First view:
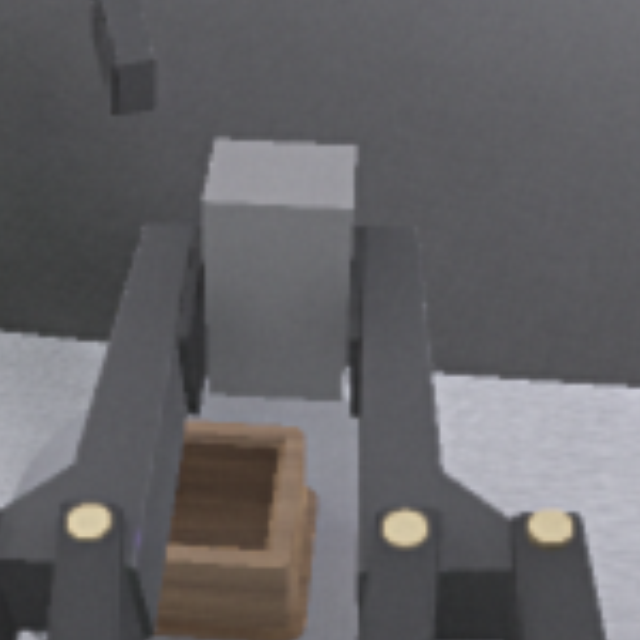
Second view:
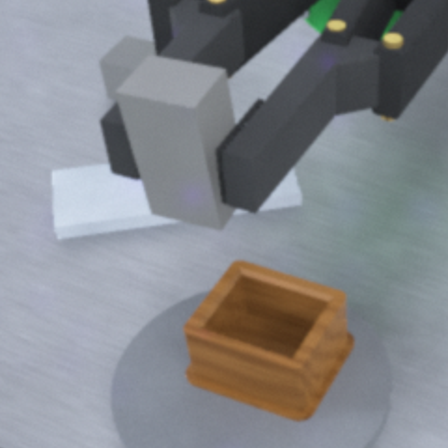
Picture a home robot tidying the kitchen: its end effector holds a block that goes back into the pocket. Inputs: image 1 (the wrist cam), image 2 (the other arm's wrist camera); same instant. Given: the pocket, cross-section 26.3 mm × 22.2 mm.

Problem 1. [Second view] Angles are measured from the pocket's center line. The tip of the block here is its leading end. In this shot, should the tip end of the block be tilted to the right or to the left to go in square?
It should be tilted to the left.

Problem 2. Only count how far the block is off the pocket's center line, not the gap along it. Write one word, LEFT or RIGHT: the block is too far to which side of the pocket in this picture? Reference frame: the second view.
LEFT

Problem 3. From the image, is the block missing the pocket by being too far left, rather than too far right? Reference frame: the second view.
Yes

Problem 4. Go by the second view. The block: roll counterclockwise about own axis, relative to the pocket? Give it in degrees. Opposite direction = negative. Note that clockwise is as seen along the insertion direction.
+2

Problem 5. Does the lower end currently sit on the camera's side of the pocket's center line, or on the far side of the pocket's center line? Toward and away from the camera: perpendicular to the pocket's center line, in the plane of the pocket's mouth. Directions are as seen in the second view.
far side

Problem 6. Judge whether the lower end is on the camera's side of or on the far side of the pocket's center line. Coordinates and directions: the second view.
far side

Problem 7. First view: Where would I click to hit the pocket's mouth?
(192, 487)

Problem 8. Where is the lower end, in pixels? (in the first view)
(278, 363)

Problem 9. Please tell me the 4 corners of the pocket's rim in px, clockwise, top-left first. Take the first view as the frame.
(126, 432), (279, 442), (265, 546), (100, 533)

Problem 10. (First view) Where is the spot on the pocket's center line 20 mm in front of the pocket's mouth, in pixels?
(181, 402)

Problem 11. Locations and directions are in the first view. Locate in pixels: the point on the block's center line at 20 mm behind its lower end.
(280, 253)

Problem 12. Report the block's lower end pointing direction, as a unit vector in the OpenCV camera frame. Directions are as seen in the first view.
[-0.06, 0.84, 0.54]

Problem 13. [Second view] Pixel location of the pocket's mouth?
(266, 311)

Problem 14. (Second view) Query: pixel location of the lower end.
(200, 203)

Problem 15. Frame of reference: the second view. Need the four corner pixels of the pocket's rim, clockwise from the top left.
(241, 271), (329, 298), (292, 355), (201, 325)

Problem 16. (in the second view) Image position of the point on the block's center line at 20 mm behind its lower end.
(183, 132)

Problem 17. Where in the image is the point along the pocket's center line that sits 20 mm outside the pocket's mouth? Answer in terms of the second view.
(259, 253)

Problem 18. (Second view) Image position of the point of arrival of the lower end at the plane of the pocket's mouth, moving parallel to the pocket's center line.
(216, 293)

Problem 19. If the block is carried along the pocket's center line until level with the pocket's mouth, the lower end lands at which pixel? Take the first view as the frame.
(285, 496)
